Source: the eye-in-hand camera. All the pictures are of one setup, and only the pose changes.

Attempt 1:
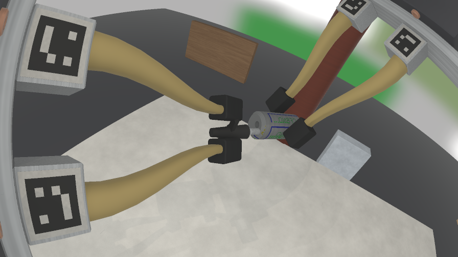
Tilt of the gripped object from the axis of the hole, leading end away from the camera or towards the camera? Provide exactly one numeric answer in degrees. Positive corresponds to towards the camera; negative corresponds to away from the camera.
0

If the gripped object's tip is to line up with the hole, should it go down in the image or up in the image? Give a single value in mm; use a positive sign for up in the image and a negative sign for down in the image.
+4

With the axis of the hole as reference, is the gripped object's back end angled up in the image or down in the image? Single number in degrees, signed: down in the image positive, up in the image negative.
+2
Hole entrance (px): (257, 124)
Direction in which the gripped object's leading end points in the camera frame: [0.85, -0.01, 0.52]

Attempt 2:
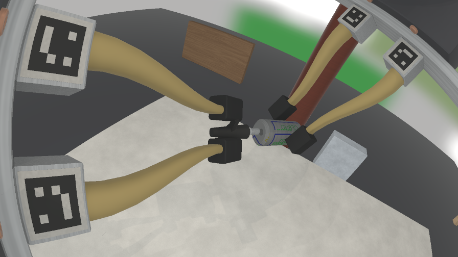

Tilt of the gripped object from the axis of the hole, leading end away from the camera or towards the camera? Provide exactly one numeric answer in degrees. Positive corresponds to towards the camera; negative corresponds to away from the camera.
0

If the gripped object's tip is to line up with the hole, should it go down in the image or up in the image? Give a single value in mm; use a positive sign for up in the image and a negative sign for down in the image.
0

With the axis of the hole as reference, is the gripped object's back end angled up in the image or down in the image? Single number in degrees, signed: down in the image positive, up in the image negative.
+2
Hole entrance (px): (261, 132)
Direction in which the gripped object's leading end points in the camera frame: [0.85, -0.01, 0.53]
